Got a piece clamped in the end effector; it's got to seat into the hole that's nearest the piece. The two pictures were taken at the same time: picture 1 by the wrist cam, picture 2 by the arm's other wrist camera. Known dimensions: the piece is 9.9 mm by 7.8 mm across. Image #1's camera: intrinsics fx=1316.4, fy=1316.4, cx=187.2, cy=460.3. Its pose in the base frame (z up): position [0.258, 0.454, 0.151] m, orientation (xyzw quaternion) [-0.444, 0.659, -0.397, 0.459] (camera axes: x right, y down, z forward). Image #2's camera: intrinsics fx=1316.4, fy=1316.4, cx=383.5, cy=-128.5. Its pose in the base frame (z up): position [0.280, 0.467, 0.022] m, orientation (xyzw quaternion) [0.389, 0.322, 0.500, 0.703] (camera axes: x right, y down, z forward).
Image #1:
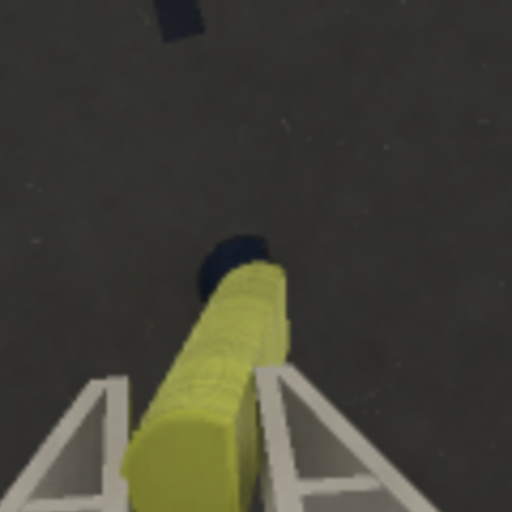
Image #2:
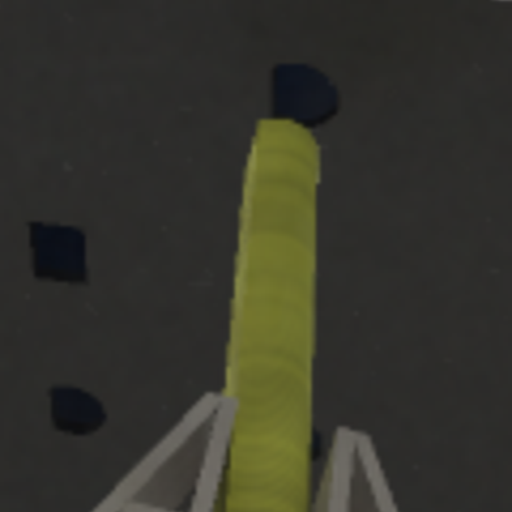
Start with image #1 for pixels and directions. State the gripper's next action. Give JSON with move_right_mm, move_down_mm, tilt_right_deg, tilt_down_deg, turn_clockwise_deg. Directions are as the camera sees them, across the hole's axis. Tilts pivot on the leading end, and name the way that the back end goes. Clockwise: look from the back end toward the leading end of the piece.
{"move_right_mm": -0.9, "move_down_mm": -1.1, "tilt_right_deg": 8, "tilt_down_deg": -2, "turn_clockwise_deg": -11}
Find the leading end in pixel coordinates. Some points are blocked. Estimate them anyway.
(259, 308)
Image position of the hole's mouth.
(245, 283)
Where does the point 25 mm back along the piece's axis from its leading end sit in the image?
(238, 365)
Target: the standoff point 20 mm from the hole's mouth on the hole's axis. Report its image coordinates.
(256, 311)
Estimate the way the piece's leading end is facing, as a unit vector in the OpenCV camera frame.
[0.13, -0.31, 0.94]
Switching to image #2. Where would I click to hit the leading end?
(275, 147)
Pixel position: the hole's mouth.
(296, 98)
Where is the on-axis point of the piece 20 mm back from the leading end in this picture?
(267, 275)
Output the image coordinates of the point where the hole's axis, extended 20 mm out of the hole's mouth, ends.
(266, 209)
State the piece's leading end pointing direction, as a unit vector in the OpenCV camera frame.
[-0.03, -0.49, 0.87]
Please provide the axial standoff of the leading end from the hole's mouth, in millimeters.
11
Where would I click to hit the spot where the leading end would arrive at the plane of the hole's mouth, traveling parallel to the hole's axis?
(292, 89)
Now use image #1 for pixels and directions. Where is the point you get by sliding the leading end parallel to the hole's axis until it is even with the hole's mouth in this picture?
(253, 292)
